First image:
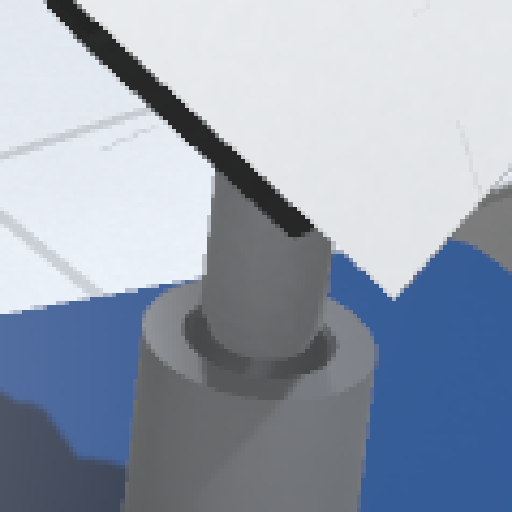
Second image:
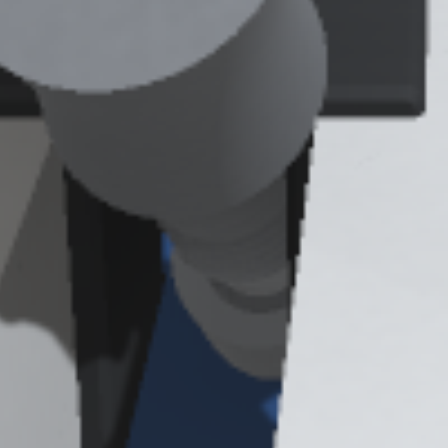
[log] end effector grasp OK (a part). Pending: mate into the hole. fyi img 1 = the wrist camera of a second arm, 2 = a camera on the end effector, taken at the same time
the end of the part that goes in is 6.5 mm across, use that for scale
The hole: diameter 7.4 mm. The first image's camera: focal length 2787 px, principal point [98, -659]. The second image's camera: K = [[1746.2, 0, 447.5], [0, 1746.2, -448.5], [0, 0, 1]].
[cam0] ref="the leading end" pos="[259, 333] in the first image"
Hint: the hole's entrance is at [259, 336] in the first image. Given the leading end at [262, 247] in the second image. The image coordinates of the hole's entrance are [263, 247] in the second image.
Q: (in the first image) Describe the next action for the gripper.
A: It's lined up and straight, so push it straight in.
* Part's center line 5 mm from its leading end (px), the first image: [270, 243]
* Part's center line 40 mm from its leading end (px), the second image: [186, 74]
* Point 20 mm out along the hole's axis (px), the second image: [231, 176]
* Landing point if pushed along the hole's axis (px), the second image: [263, 247]
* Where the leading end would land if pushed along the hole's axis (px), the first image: [259, 336]
